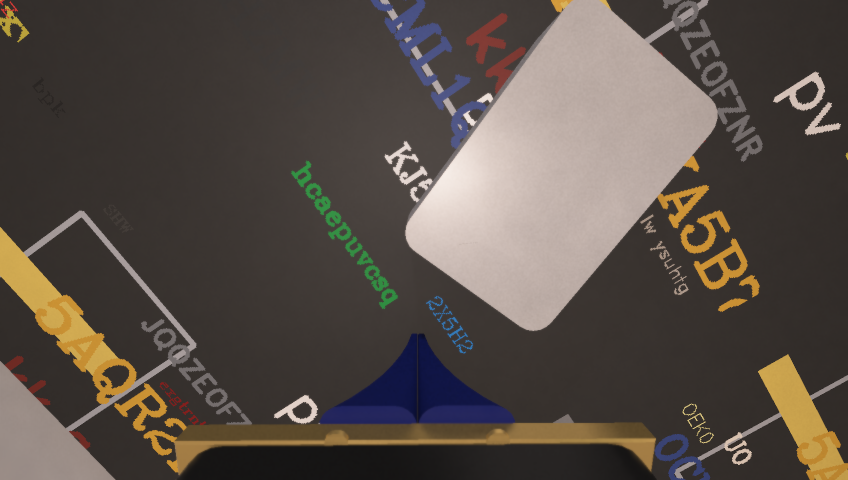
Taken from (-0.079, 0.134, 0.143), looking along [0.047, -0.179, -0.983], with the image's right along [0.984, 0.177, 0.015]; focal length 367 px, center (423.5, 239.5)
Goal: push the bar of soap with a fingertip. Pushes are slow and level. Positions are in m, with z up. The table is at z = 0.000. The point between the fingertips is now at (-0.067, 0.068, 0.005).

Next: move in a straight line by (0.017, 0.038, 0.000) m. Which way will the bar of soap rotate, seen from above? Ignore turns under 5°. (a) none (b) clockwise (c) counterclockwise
a

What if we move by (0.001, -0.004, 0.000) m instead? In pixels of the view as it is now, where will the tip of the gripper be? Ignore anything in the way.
(417, 350)
